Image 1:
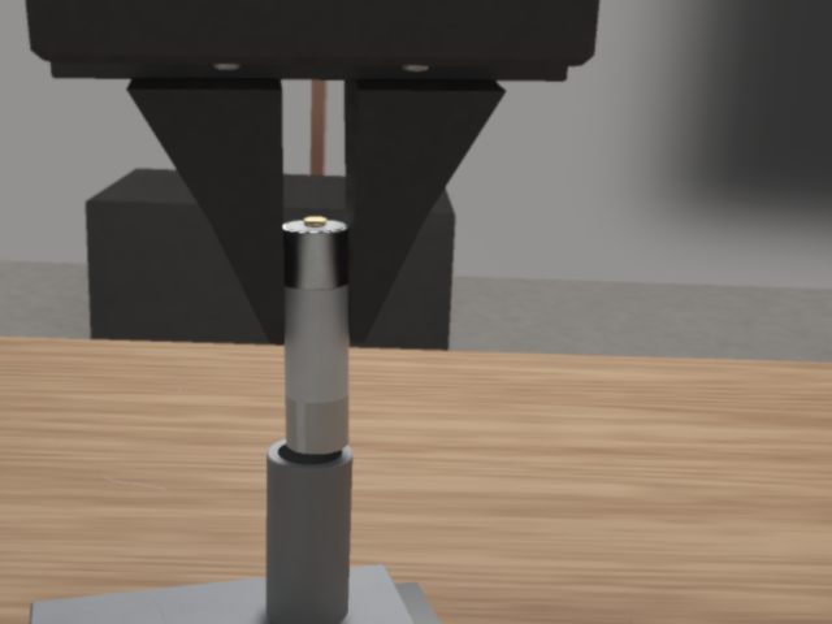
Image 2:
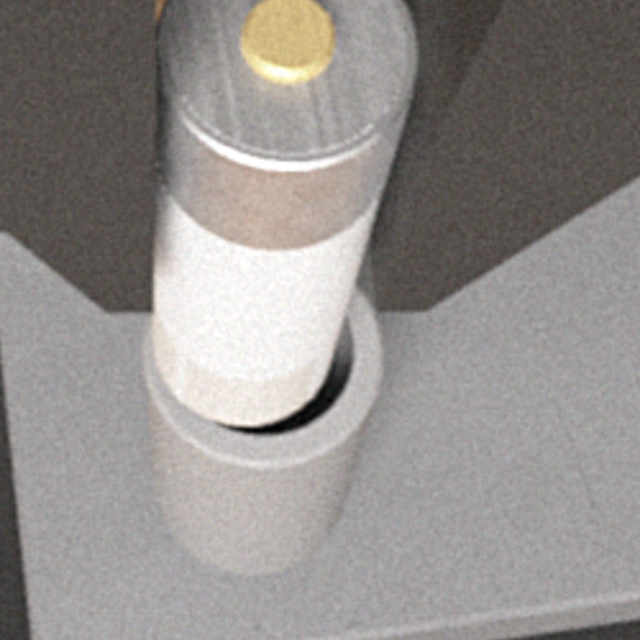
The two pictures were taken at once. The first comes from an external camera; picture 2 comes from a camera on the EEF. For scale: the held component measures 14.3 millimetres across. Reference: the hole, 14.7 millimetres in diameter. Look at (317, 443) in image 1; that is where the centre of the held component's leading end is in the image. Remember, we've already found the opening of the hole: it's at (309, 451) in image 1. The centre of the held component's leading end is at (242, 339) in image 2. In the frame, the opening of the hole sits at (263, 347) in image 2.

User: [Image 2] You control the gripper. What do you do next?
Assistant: Shift the held component 1.7 mm right. Then guide it straight in.
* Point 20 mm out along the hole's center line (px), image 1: (311, 367)
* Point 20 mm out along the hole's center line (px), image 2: (271, 254)
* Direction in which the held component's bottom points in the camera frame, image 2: [-0.01, 0.40, 0.92]
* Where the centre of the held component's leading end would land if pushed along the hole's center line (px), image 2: (242, 347)
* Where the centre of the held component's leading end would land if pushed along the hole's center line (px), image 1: (317, 451)
